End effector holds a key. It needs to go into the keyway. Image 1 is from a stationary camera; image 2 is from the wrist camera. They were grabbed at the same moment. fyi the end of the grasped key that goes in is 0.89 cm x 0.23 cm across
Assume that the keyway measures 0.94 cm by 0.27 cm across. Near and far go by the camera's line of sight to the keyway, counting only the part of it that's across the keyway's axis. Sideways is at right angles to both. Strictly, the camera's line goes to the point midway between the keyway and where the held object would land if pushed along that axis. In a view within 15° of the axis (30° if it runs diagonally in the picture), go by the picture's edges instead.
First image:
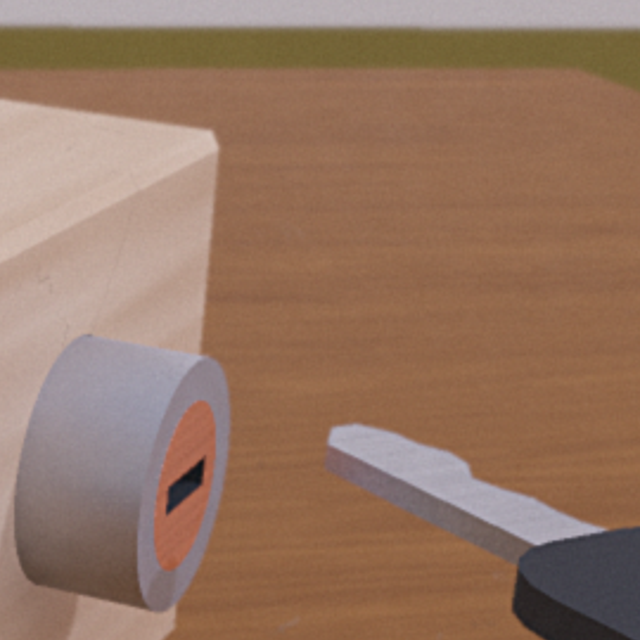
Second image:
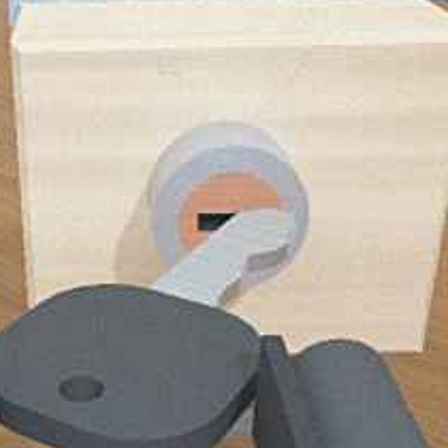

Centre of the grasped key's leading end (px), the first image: (342, 438)
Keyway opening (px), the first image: (185, 485)
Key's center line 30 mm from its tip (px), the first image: (609, 567)
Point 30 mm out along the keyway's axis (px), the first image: (535, 559)
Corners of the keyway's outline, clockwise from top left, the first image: (167, 486), (205, 455), (202, 484), (164, 517)
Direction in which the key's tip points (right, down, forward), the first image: [-0.53, -0.32, 0.78]
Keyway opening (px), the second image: (230, 221)
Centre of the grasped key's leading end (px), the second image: (280, 219)
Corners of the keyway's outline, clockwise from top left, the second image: (197, 213), (264, 211), (263, 229), (197, 231)
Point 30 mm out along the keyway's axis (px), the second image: (266, 327)
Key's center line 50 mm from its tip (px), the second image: (60, 423)
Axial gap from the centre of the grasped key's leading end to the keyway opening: 12.0 mm
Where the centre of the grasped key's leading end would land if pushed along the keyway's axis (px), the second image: (265, 185)
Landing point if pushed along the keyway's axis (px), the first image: (208, 412)
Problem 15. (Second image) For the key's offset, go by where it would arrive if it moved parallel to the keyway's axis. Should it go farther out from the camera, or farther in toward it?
Farther out from the camera, 3.2 mm.
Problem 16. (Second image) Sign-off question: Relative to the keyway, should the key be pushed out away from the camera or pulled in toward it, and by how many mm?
Out away from the camera, 3.2 mm
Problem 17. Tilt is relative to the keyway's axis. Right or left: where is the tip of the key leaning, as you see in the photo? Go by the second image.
right
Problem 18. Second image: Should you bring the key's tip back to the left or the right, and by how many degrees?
The left, 30°
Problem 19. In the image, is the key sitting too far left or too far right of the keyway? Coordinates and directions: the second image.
Right
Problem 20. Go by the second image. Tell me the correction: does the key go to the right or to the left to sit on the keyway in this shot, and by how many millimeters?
To the left, 6.2 millimeters
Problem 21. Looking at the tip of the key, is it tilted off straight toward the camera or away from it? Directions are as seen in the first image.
Away
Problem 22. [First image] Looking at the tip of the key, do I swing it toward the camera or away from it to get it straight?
Toward
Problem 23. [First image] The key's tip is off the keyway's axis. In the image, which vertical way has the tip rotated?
Up
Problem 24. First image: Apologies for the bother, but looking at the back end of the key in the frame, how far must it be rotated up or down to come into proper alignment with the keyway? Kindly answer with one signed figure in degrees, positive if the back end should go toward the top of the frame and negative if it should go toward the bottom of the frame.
+11°
